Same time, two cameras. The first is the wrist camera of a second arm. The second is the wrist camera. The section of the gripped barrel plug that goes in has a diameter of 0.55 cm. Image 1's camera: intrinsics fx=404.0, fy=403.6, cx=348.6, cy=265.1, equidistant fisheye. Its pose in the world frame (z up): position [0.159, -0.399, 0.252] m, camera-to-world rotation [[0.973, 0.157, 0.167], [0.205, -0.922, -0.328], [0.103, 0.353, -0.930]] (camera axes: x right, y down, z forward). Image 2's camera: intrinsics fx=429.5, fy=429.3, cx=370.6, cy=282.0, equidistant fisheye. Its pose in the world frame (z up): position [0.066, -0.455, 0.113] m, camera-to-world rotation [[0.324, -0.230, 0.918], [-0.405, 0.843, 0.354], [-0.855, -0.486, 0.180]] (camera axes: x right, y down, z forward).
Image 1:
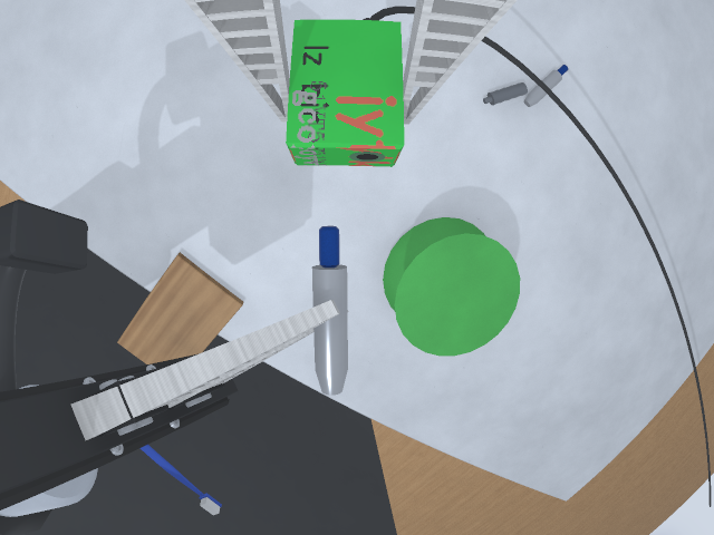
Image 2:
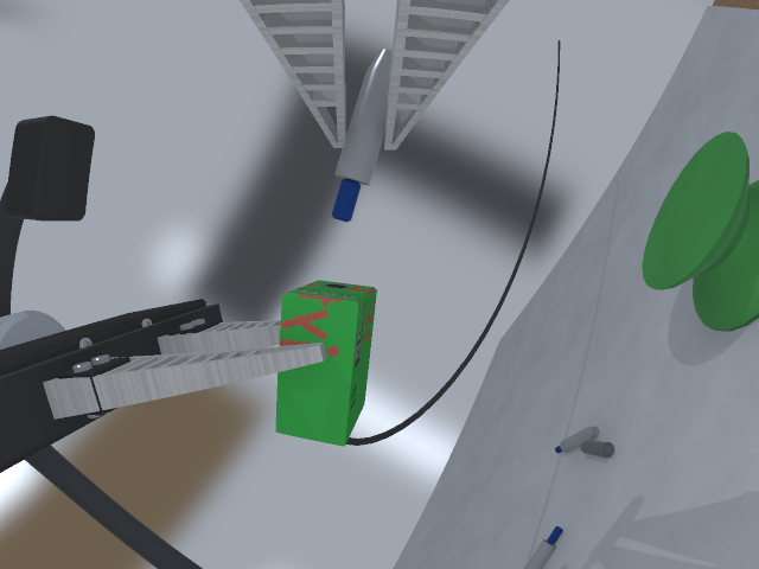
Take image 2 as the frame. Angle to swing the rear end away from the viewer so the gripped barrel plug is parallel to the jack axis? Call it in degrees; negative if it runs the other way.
1

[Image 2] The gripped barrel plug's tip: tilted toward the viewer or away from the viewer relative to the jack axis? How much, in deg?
1° away

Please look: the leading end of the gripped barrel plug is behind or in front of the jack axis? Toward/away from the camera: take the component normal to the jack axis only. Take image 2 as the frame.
In front

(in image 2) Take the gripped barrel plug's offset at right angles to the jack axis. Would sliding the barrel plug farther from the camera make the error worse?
No
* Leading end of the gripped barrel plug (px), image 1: [329, 226]
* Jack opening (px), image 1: [367, 156]
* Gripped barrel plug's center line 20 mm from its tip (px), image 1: [330, 299]
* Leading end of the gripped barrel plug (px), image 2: [340, 220]
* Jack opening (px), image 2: [336, 286]
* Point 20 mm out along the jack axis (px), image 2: [343, 217]
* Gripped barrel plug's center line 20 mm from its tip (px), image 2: [361, 147]
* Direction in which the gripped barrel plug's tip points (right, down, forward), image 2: [-0.28, 0.95, 0.13]
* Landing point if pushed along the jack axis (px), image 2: [333, 291]
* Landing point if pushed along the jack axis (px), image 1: [330, 157]

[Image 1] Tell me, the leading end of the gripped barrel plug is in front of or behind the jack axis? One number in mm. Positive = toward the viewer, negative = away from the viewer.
-1.5

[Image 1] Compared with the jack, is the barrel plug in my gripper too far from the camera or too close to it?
It's too far from the camera.
